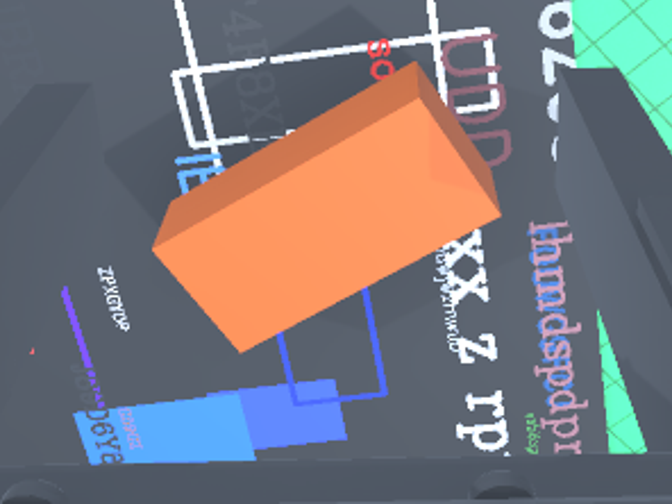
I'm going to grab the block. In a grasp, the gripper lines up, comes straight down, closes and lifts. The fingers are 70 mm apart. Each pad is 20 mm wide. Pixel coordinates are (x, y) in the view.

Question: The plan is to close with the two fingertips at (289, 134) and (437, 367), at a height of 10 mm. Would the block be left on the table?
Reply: No.
